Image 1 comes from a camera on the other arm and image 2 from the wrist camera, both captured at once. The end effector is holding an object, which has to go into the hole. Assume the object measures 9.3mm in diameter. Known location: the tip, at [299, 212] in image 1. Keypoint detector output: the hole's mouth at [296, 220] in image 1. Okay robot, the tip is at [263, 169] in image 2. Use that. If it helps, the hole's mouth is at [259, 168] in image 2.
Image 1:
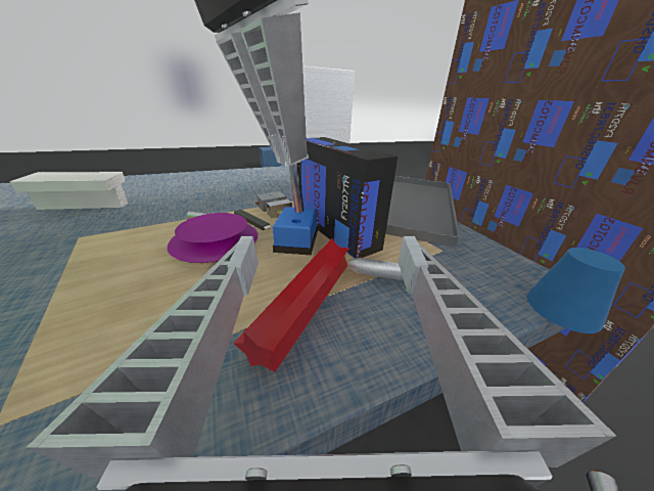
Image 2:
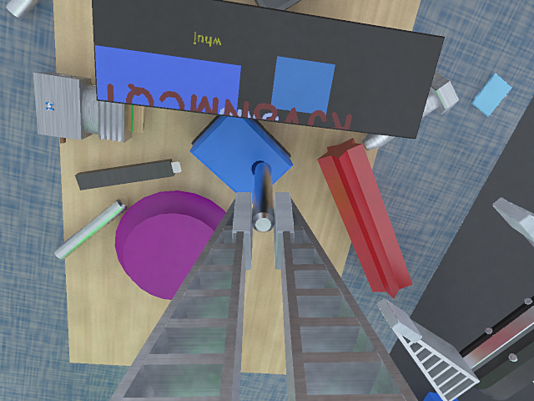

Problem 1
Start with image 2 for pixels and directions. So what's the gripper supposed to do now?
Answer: Tilt the object's rear end 4° to the right and 3° toward the viewer, pivoting on its tip. Move the object 2 mm to the left and 2 mm away from the viewer. Then slide it straight in.
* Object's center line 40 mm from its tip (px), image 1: [294, 171]
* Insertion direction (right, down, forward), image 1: [-0.04, 0.87, 0.49]
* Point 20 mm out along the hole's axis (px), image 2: [261, 179]
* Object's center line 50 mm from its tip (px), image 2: [263, 209]
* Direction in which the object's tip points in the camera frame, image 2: [-0.02, -0.42, 0.91]
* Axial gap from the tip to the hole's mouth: 9 mm
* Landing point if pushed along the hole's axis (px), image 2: [262, 164]
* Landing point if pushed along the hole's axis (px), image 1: [299, 220]
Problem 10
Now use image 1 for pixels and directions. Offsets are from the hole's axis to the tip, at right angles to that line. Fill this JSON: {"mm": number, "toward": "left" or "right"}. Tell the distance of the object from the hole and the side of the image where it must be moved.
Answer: {"mm": 3, "toward": "left"}
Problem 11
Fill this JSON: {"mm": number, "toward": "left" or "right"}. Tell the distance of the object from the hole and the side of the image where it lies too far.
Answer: {"mm": 3, "toward": "right"}
